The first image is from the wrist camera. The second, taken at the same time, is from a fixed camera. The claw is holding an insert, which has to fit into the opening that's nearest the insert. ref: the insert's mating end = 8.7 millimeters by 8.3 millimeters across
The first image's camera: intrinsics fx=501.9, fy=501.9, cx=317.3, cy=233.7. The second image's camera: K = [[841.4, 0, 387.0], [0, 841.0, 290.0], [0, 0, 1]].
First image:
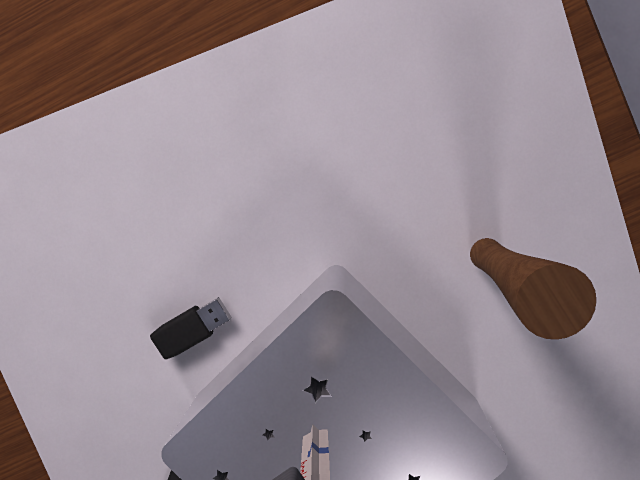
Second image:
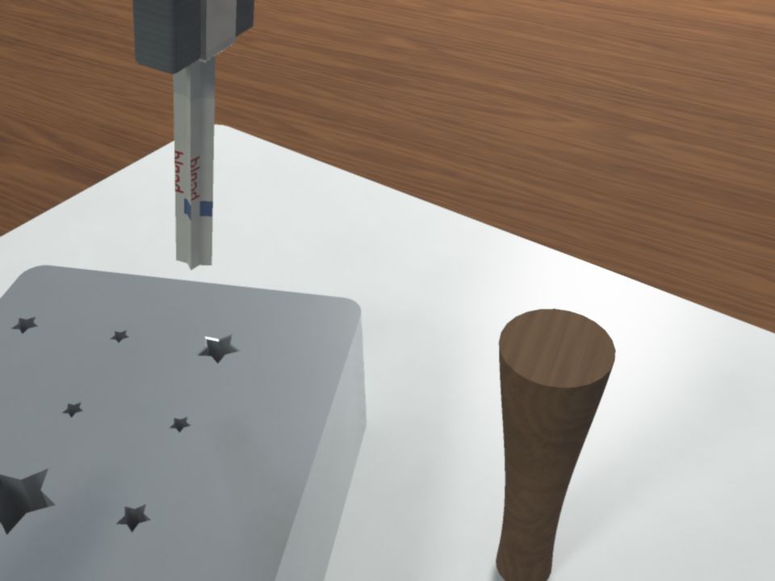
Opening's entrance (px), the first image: [317, 389]
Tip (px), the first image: [316, 436]
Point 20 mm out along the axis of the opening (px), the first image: [314, 414]
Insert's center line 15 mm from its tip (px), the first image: [316, 456]
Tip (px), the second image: [195, 259]
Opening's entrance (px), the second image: [218, 348]
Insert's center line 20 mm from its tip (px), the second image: [195, 189]
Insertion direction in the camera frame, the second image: [0.02, 0.77, 0.64]
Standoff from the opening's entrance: 31.8 mm
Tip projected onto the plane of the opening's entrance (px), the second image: [214, 354]
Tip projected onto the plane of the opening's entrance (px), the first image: [321, 393]
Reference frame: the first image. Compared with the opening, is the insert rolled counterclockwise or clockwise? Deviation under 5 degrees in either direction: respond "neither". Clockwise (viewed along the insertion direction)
Clockwise
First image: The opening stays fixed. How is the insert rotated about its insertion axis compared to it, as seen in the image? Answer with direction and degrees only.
clockwise 10.4 degrees
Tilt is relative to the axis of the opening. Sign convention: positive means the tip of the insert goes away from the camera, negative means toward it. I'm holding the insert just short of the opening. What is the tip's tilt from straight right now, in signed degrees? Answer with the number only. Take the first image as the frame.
8.8
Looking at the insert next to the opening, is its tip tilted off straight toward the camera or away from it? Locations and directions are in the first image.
Its tip is tilted off away from the camera.
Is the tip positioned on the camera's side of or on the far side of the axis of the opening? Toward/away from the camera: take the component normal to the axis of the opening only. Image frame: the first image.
Far side
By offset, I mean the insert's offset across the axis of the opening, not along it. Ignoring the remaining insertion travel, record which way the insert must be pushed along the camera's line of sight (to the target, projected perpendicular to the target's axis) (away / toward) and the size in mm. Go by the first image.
Toward, 1.6 mm
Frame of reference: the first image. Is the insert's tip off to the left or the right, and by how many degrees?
The left, 2.5°
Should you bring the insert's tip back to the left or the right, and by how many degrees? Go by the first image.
The right, 2.5°
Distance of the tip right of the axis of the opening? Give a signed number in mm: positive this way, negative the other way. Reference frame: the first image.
1.8
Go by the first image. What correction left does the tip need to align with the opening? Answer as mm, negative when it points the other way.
1.8
